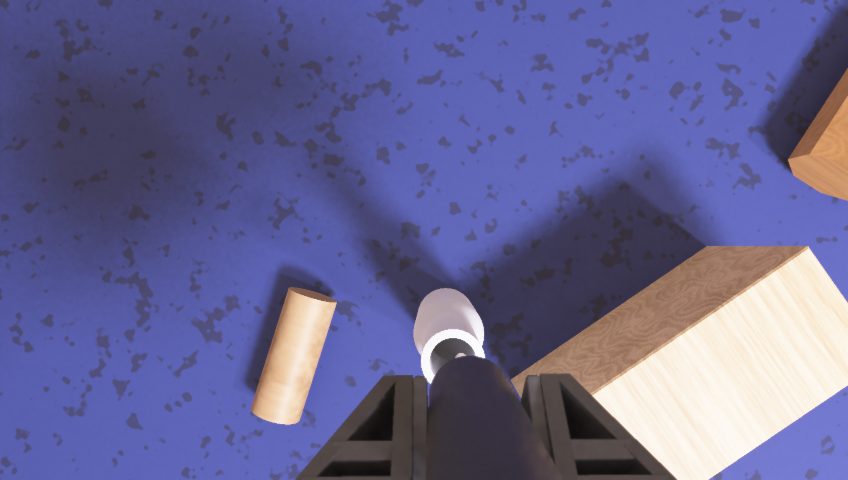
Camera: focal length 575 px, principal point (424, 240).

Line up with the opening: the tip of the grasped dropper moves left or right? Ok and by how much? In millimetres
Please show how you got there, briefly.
Tip at (460, 357), opening at (453, 361)
Gap along the axis ≈ 15.1 mm
Pushed straight in, it lands at (458, 345)
Its miss has a component of 4.9 px right
Scale that way ≈ 4.18 px/mm
Offset = 4.9 / 4.18 = 1.2 mm
Answer: 1.2 mm left
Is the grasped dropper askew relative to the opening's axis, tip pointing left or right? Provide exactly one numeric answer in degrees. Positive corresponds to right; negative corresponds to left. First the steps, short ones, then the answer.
Tip at (460, 357)
50 mm back along its center line: (478, 433)
If it were straight, that would be at (478, 433)
The difference has a component of 0.0 px left
At about 7.92 px/mm, that's 0.0 / 7.92 = 0.0 mm
Its back end leans asin(0.0 / 50) = 0° that way
Answer: 0
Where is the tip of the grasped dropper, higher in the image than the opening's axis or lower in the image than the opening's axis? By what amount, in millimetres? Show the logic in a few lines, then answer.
Tip at (460, 357), opening at (453, 361)
Gap along the axis ≈ 15.1 mm
Pushed straight in, it lands at (458, 345)
Its miss has a component of 15.7 px toward the top of the picture
Scale that way ≈ 4.18 px/mm
Offset = 15.7 / 4.18 = 3.8 mm
Answer: 3.8 mm higher
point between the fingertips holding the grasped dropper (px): (473, 399)
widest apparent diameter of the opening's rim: 47 px
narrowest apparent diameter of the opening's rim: 47 px
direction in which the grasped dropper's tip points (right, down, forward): [0.02, 0.01, 1.00]
